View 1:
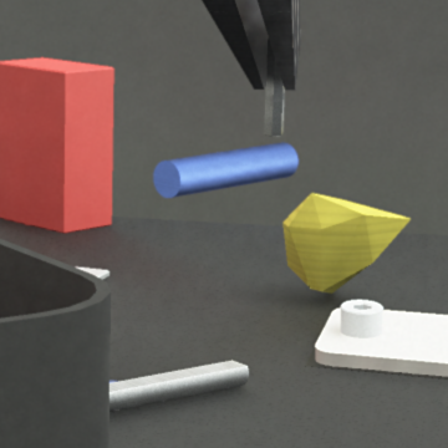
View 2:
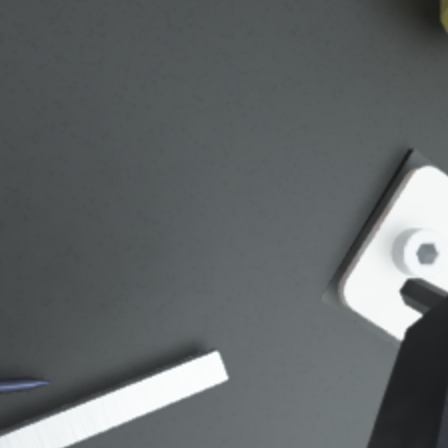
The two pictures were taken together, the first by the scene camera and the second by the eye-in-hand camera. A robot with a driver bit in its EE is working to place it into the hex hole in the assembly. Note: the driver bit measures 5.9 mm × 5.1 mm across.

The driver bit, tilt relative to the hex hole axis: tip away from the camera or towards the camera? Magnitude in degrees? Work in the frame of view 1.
away, 7°

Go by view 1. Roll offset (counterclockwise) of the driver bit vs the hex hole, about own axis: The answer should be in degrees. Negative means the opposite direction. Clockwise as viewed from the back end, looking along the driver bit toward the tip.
1

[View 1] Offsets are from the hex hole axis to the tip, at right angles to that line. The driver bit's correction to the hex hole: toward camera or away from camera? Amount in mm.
Away from camera, 16 mm.

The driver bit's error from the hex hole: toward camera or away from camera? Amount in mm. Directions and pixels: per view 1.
Toward camera, 16 mm.

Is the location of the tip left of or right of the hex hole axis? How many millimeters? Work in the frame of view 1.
left, 27 mm

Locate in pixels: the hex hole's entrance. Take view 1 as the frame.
(361, 306)

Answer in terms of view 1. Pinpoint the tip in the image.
(273, 134)

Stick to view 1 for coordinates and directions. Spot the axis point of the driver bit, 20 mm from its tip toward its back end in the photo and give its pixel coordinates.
(276, 69)

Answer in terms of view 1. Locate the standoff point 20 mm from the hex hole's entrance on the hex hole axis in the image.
(363, 243)

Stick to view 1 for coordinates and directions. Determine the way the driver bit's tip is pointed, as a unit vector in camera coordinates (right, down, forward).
[0.00, 0.94, 0.34]

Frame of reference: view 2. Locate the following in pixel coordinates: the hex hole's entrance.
(427, 254)

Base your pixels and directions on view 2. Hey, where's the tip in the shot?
(412, 290)

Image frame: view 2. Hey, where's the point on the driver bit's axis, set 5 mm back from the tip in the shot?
(423, 296)

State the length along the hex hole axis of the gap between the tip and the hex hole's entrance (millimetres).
57 mm

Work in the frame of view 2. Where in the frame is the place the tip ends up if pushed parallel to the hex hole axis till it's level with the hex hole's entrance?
(307, 270)

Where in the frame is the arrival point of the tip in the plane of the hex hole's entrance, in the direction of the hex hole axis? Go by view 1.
(271, 320)

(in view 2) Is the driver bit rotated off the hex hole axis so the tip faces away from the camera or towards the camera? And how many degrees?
0°

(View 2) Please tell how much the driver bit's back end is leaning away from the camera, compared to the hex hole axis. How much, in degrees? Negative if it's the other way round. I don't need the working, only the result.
0
